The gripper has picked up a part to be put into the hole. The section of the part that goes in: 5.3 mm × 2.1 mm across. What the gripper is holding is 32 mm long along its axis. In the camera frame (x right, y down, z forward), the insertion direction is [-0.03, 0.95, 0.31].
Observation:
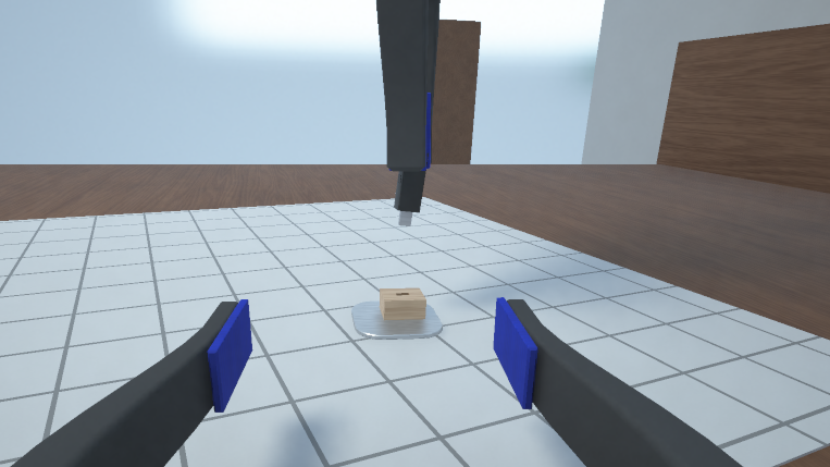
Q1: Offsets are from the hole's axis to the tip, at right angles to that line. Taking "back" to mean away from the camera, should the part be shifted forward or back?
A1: forward

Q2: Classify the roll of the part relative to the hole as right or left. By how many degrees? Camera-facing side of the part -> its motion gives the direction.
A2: Unclear from this view: probably between 2° left and 41° right. A closer look or another angle would help.

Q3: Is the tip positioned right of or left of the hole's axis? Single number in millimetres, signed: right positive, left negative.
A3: -1

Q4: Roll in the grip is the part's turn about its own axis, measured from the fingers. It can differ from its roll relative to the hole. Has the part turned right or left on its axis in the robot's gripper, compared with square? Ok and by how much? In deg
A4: Hard to tell from this view: probably between 14° right and 56° right. I'd look again from closer, or from another side.

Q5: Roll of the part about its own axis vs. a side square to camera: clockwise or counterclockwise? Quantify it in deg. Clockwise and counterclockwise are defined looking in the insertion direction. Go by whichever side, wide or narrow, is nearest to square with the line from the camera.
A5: Hard to tell from this view: probably between 3° clockwise and 40° counterclockwise. I'd look again from closer, or from another side.

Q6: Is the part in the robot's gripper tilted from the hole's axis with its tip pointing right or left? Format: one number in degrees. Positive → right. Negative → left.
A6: -6

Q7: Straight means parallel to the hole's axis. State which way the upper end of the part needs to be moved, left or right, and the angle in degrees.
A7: Left, 6 degrees
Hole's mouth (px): (402, 294)
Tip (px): (404, 225)
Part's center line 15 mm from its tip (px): (409, 191)
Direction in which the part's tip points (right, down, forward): [-0.13, 0.96, 0.26]
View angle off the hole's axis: 70°
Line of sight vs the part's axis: 80°
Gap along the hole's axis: 31 mm
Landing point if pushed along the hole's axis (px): (401, 291)
